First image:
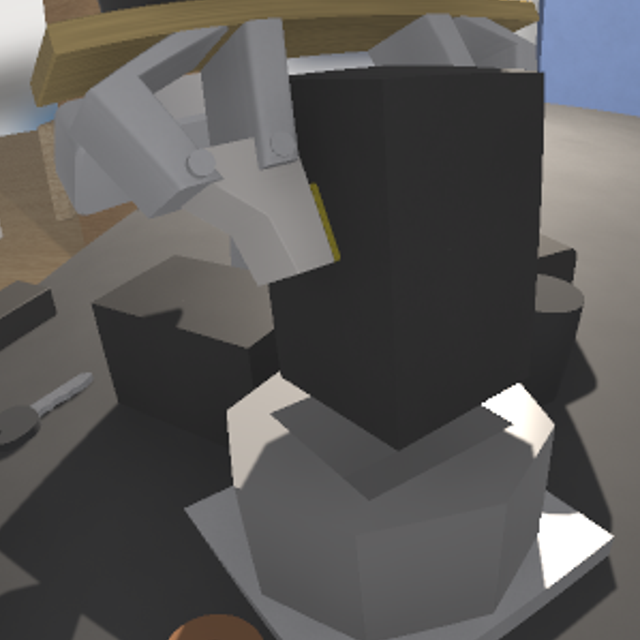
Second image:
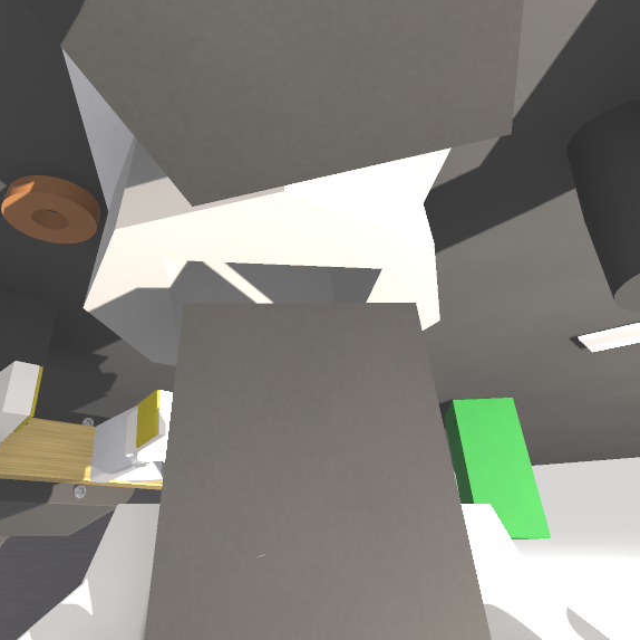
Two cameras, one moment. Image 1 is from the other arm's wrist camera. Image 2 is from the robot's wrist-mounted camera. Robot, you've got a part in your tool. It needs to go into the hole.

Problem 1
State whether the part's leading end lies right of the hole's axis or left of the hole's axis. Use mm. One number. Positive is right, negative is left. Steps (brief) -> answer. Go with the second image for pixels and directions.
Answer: Tip at (294, 352), hole at (266, 316)
Gap along the axis ≈ 8.6 mm
Pushed straight in, it lands at (292, 315)
Its miss has a component of 26.1 px right
Scale that way ≈ 4.55 px/mm
Offset = 26.1 / 4.55 = 5.7 mm
So: 5.7
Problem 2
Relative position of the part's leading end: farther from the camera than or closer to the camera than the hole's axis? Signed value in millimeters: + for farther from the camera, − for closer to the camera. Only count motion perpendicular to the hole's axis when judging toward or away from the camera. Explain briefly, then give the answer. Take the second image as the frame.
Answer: The second image: tip at (294, 352), hole at (266, 316)
The first image: tip at (404, 376), hole at (388, 418)
Let g be the gap along the axis, d the offset away from the second image's camera, and s the offset to the right in the second image
s ≈ 5.7 mm
In the second image it looks 7.3 mm out along the axis: 0.88 g + 0.47 d - 0.01 s = 7.3
In the first image it looks 9.5 mm out along the axis: 0.83 g - 0.41 d + 0.37 s = 9.5
Solving: g = 8.6 mm, d = -0.5 mm
So: -0.5
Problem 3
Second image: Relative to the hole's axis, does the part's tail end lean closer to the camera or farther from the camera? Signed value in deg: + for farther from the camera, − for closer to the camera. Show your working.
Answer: If it were straight, the part would be seen about 66° from end-on
It's seen about 66° from end-on
Its tail end leans 66 - 66 = 0°
So: 0
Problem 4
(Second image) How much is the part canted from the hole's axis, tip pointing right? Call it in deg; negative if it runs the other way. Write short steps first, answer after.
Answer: Tip at (294, 352)
30 mm back along its center line: (301, 518)
If it were straight, that would be at (301, 518)
The difference has a component of 0.0 px right
At about 5.91 px/mm, that's 0.0 / 5.91 = 0.0 mm
Its tail end leans asin(0.0 / 30) = 0° that way
So: 0
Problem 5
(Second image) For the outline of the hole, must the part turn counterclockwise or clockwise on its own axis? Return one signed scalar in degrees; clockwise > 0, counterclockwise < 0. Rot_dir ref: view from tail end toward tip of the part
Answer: 4
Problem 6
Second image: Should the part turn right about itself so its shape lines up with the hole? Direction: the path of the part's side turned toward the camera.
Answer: Yes
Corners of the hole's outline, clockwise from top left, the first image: (269, 413), (403, 358), (514, 424), (369, 500)
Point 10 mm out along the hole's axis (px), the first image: (387, 380)
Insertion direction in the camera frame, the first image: [0.05, 0.79, 0.61]
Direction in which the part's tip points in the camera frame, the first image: [0.05, 0.79, 0.61]
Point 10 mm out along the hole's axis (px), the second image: (266, 359)
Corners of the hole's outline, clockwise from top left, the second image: (164, 259), (382, 268), (339, 357), (179, 352)
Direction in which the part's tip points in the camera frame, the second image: [0.00, -0.79, 0.61]
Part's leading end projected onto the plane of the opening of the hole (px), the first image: (405, 407)
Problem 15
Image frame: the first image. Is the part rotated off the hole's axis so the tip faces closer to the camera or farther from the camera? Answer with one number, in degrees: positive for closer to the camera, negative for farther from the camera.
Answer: 0
